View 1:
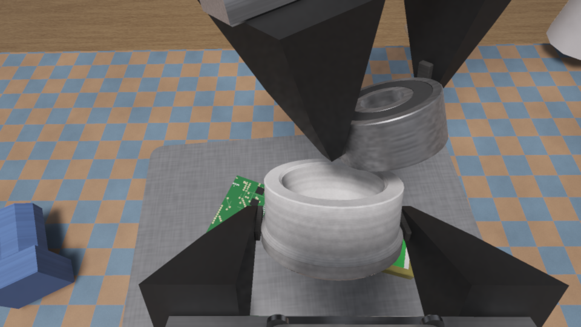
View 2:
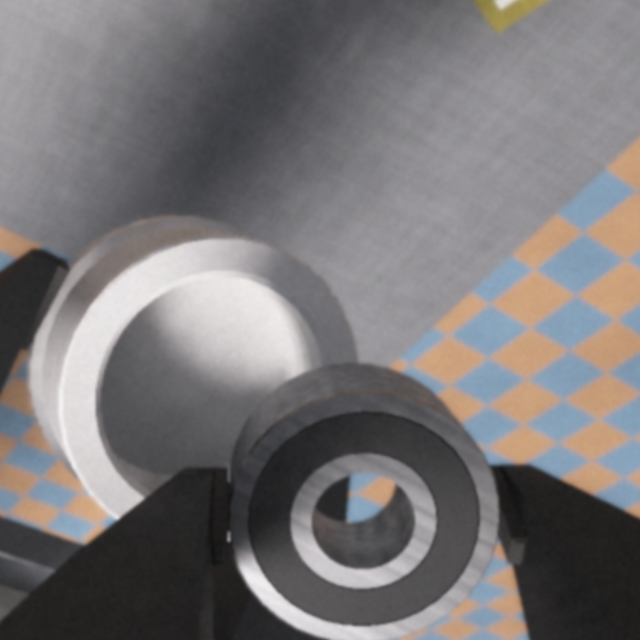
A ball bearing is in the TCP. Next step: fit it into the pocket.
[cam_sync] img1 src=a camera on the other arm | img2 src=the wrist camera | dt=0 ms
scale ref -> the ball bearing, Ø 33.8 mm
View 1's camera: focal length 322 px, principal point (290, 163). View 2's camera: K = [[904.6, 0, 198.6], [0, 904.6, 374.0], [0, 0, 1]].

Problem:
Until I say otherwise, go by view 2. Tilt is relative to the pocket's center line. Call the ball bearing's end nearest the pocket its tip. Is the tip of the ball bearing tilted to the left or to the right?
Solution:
The tip is tilted to the right.
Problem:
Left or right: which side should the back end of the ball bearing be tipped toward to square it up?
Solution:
Right
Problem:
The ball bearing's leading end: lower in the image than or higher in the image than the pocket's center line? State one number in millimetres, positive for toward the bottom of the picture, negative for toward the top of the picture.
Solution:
+10
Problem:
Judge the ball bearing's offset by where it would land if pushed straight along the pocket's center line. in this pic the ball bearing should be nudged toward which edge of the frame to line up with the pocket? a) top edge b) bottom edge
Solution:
a
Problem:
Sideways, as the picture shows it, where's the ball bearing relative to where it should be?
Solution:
Too far right
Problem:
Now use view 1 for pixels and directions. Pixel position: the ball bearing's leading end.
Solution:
(390, 142)
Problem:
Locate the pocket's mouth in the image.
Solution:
(332, 177)
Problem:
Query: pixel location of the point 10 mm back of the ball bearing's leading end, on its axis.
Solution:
(384, 114)
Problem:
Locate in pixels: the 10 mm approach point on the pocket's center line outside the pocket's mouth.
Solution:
(333, 149)
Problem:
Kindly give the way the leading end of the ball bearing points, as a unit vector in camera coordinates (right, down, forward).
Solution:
[0.31, 0.84, 0.44]
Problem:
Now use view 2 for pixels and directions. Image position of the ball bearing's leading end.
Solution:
(349, 479)
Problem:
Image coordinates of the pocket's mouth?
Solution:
(218, 396)
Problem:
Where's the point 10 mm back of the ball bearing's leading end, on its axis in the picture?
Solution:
(358, 506)
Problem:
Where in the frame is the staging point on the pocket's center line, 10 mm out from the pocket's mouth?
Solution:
(242, 414)
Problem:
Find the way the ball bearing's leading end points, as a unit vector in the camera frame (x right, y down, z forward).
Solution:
[0.05, -0.24, 0.97]
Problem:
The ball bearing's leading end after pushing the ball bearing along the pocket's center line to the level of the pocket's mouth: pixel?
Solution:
(309, 451)
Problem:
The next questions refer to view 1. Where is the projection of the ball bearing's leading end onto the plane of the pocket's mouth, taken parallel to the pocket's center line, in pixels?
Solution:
(386, 180)
